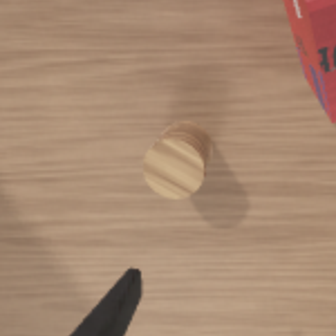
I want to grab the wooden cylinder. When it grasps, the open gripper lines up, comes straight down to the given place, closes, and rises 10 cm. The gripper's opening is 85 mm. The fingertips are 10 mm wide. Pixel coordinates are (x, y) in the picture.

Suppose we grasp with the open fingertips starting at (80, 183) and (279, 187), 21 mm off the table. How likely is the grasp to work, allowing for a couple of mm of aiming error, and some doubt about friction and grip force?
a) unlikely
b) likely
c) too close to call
c
